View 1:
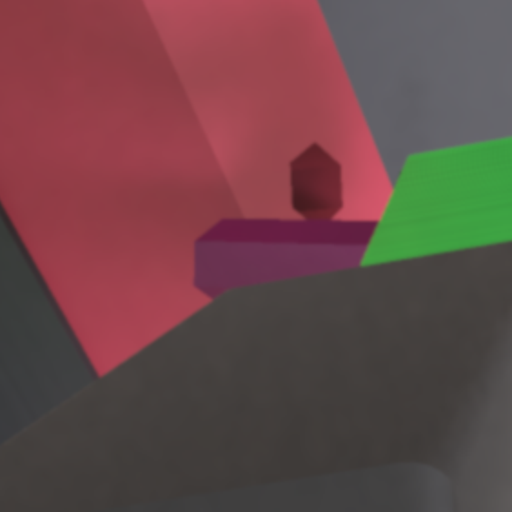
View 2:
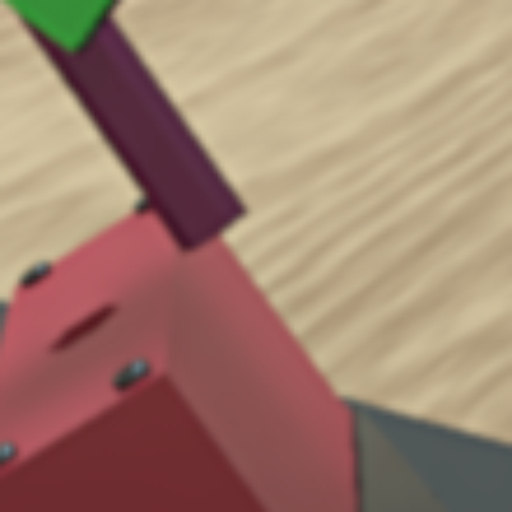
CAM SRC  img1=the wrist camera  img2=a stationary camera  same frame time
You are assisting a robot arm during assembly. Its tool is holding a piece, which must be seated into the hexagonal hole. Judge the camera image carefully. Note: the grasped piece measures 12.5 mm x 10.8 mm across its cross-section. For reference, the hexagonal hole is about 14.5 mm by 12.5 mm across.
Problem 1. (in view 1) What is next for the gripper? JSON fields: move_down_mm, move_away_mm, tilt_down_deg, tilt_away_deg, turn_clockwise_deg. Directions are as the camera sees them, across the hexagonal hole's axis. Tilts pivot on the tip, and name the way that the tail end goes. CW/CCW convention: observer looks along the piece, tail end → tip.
{"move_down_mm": -10.3, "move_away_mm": 24.2, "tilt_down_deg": -5, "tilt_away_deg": -2, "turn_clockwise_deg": 0}
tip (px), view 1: (221, 261)
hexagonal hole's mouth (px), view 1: (317, 185)
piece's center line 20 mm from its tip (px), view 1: (336, 265)
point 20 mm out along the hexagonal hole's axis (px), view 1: (418, 175)
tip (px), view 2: (216, 232)
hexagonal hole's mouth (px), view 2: (83, 327)
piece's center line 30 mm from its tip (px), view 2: (105, 74)
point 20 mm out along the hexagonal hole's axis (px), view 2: (9, 226)
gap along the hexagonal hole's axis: 2.0 mm
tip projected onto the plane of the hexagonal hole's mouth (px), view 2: (223, 242)
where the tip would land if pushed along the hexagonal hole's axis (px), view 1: (211, 262)
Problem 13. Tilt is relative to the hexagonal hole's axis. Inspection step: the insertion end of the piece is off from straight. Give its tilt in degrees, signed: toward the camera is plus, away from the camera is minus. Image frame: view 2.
5°
